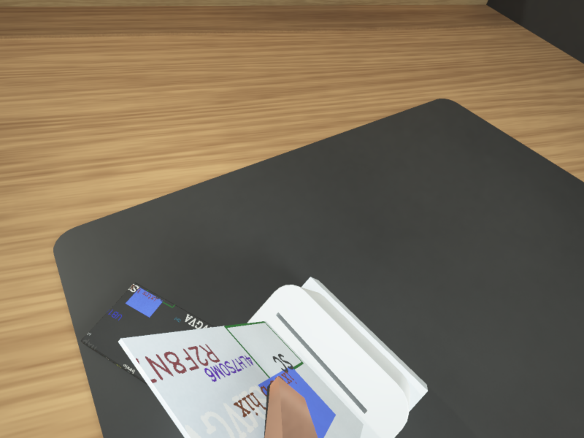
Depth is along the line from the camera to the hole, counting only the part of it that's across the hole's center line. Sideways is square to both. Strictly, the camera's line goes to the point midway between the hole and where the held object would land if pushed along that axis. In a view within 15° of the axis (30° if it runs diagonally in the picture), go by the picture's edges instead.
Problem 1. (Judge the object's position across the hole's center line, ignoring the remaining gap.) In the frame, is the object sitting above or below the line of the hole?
Below
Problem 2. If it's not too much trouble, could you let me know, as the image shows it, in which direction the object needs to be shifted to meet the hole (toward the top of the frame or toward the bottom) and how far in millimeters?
Toward the top of the frame, 2.7 mm
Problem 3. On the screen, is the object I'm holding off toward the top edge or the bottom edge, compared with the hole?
bottom
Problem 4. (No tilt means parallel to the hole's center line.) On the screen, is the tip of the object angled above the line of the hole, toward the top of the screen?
Yes
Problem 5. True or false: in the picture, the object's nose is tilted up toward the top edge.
True
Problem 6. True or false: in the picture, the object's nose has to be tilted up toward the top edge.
False
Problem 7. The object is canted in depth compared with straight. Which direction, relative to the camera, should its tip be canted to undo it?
Toward the camera
